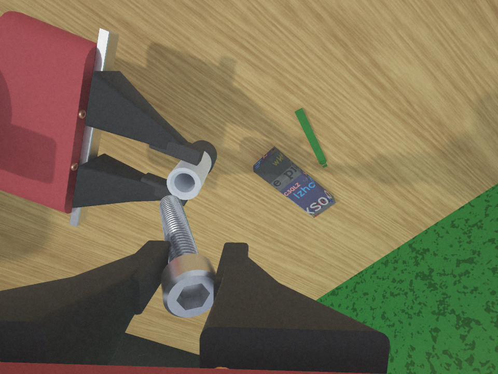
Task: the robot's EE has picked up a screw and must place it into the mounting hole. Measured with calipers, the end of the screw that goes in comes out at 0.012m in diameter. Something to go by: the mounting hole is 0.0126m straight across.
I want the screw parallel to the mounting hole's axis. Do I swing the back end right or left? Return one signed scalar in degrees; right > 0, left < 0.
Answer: -21
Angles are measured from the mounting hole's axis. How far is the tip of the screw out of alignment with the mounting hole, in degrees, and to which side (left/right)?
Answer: 21 degrees, left
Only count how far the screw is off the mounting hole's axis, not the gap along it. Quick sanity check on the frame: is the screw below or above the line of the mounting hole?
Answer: Below
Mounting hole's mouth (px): [183, 184]
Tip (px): [170, 204]
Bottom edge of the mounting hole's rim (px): [184, 193]
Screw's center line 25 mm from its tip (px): [175, 226]
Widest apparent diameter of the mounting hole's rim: 21 px
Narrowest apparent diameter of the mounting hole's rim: 19 px
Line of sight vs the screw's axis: 25°
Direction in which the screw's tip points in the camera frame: [-0.34, -0.35, 0.87]
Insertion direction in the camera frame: [0.02, -0.37, 0.93]
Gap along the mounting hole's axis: 20.3 mm
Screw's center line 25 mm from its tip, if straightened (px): [155, 228]
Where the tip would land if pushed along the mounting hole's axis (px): [179, 190]
